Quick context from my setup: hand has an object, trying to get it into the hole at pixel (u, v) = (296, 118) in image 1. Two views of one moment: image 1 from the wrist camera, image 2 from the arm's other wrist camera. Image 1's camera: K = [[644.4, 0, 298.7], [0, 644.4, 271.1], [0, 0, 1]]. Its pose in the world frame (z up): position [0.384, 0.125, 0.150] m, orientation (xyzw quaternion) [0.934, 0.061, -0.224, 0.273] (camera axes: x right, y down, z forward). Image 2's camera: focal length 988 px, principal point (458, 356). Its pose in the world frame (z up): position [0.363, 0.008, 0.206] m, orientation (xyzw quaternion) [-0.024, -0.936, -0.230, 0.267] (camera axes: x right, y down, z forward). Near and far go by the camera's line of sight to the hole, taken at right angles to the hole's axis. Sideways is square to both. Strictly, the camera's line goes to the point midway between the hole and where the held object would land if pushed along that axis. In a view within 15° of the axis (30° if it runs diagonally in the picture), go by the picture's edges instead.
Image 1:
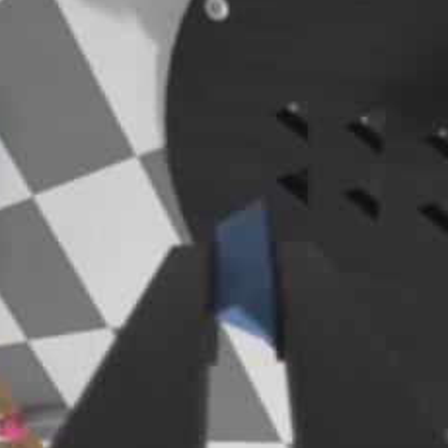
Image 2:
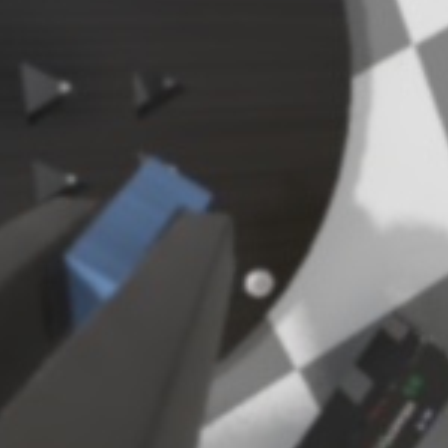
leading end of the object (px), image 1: (247, 223)
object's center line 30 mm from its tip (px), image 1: (251, 292)
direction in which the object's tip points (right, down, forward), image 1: [-0.09, -0.46, 0.88]
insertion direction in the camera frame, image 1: [0.45, -0.48, 0.75]
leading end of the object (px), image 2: (173, 191)
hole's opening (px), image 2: (158, 180)
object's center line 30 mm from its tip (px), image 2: (113, 270)
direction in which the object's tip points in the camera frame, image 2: [0.03, -0.52, 0.86]
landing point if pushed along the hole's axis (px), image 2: (116, 134)
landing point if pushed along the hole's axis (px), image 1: (323, 160)
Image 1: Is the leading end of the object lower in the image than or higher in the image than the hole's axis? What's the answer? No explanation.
lower
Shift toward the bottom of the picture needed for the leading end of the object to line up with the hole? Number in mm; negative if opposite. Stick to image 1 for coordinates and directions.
-12
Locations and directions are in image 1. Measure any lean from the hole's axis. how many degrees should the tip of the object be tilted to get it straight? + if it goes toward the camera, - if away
+28°
